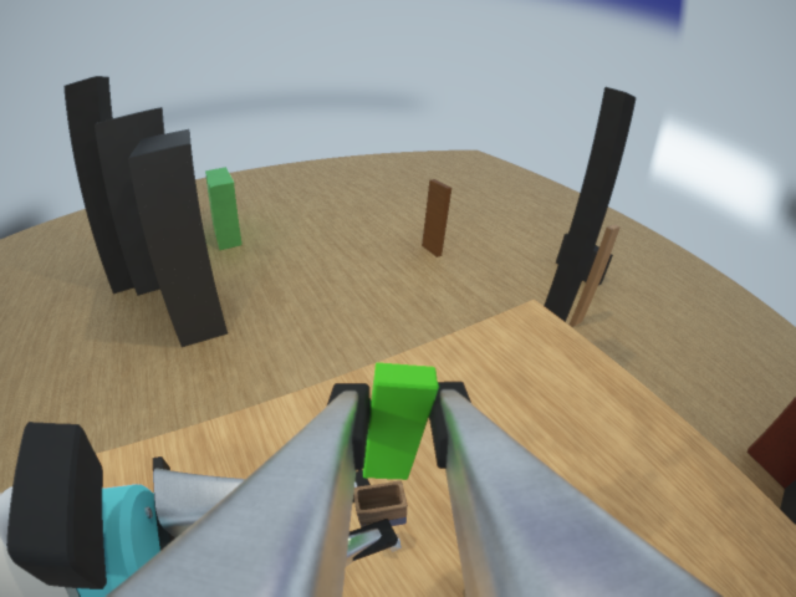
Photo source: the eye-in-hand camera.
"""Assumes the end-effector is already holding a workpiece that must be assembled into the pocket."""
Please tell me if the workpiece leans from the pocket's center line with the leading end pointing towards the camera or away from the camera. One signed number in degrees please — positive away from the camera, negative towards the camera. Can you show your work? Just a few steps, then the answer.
Leading end at [385, 470]
50 mm back along its center line: [404, 383]
If it were straight, that would be at [380, 385]
The difference has a component of 2.0 px away from the camera
At about 2.84 px/mm, that's 2.0 / 2.84 = 0.7 mm
Its rear end leans asin(0.7 / 50) = 1° that way, so its leading end points towards the camera
So: -1
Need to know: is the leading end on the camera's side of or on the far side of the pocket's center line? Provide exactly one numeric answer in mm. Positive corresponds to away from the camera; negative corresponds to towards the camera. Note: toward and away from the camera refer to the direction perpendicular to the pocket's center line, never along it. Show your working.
Leading end at [385, 470], pocket at [379, 497]
Gap along the axis ≈ 18.9 mm
Pushed straight in, it lands at [386, 489]
Its miss has a component of 6.9 px away from the camera
Scale that way ≈ 2.14 px/mm
Offset = 6.9 / 2.14 = 3.2 mm
So: 3.2
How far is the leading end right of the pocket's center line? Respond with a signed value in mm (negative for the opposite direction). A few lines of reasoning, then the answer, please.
Leading end at [385, 470], pocket at [379, 497]
Gap along the axis ≈ 18.9 mm
Pushed straight in, it lands at [386, 489]
Its miss has a component of 7.9 px right
Scale that way ≈ 2.44 px/mm
Offset = 7.9 / 2.44 = 3.2 mm
So: 3.2
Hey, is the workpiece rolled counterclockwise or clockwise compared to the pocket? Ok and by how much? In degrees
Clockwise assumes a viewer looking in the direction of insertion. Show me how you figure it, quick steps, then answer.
Across its leading end, its midline runs from [365, 468] to [406, 470]
Matched to the pocket, that would run from [365, 471] to [405, 467]
So it's rolled about 10° clockwise
So: clockwise, 10°
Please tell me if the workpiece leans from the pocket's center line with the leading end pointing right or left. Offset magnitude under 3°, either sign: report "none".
left
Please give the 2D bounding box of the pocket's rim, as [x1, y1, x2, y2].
[356, 483, 403, 510]
